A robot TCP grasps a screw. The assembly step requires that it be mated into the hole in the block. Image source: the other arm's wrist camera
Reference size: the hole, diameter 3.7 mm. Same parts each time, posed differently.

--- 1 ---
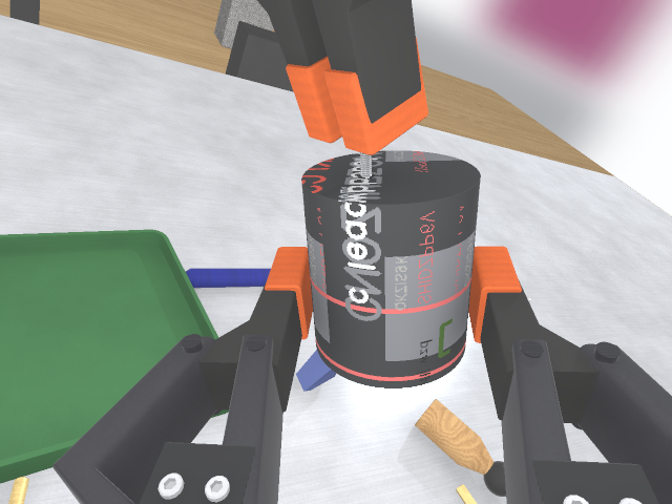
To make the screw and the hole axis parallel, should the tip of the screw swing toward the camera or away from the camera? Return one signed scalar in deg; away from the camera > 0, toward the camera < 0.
-3
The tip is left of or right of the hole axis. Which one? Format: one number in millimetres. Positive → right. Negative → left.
0

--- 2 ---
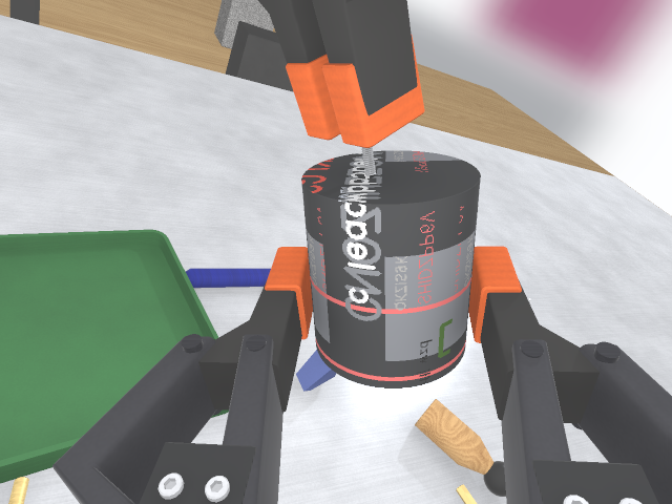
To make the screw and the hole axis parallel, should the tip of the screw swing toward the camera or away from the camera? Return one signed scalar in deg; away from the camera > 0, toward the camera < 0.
3
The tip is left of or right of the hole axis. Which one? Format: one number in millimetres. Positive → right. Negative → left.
1

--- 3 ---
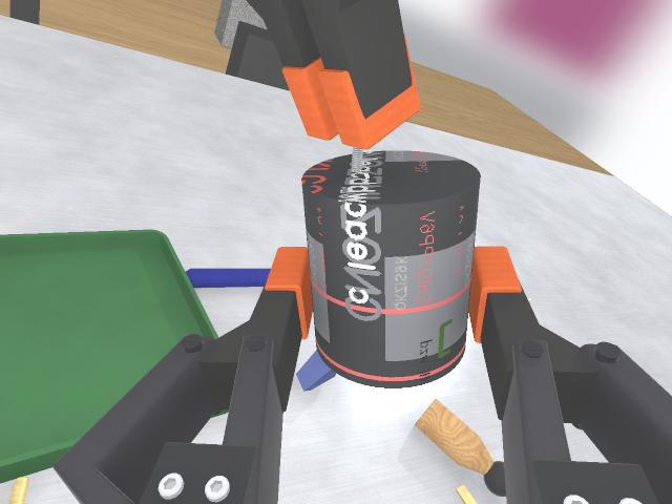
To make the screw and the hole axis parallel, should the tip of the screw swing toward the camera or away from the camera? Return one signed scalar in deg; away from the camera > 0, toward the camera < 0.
1
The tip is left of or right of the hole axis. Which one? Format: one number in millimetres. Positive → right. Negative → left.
-2

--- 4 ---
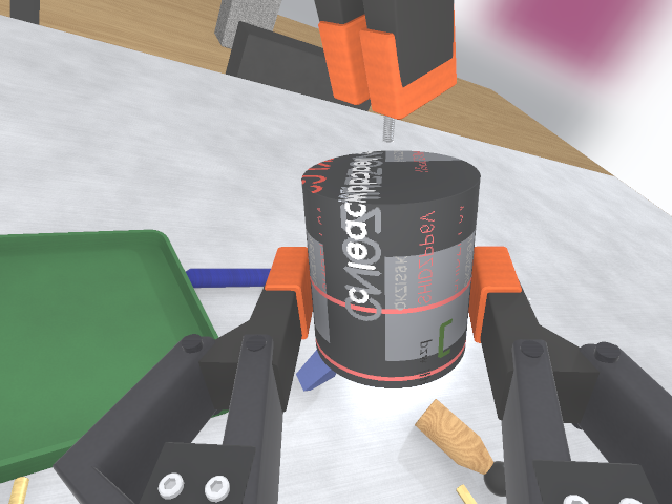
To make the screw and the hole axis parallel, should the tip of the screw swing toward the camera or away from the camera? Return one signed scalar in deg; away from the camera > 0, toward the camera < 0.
-6
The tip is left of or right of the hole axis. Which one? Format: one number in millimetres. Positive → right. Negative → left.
6

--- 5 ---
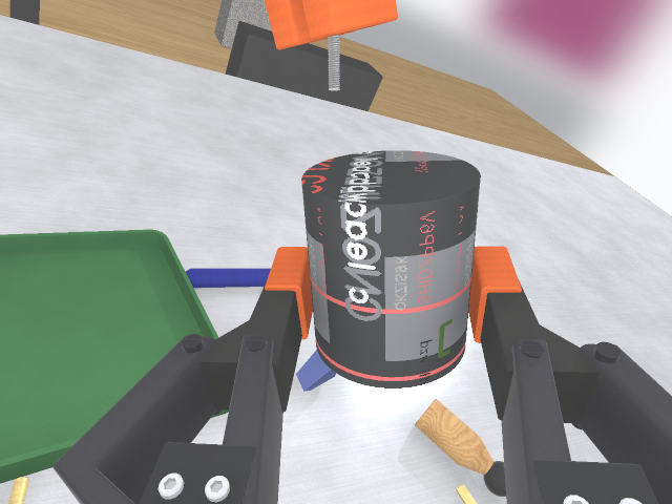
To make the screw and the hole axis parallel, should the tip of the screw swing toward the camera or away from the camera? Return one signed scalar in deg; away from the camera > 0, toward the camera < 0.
13
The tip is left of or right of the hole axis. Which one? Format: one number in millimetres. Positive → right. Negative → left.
-7

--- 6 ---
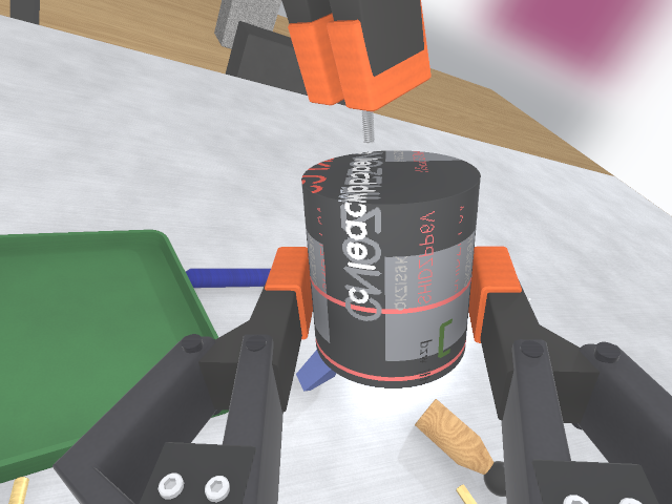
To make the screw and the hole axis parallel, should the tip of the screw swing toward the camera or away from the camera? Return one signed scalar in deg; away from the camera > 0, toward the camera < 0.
-2
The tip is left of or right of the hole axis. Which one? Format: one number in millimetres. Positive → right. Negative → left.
1

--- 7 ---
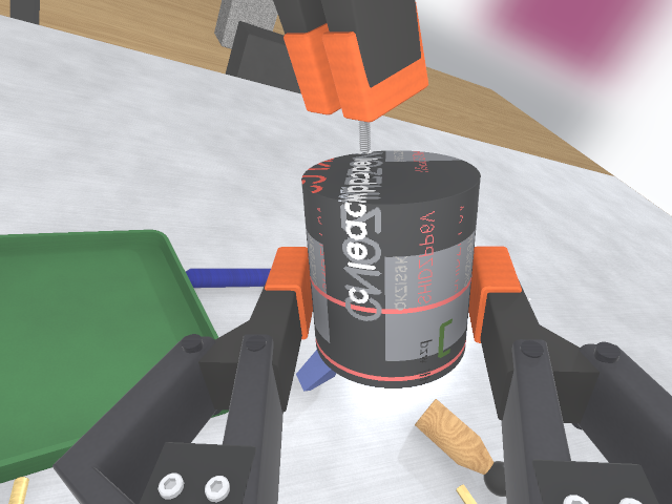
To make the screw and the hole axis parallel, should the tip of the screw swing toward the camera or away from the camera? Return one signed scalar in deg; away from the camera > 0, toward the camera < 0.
0
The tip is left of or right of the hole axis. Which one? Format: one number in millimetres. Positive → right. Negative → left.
0

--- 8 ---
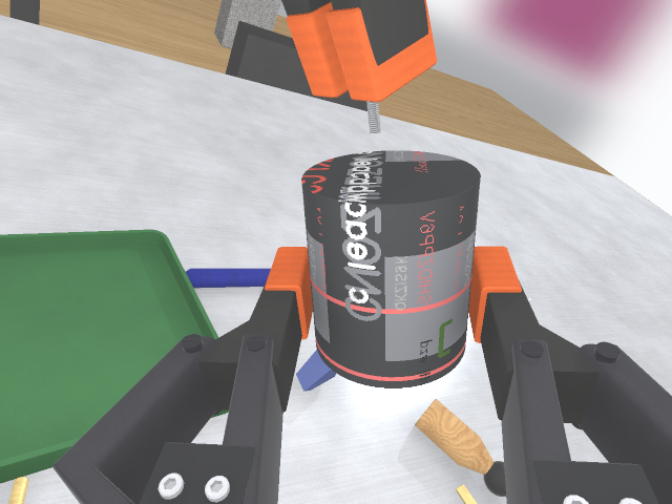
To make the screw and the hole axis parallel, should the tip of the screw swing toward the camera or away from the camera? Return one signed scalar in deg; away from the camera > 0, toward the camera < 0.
-4
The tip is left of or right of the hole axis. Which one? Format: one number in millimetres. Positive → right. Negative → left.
3
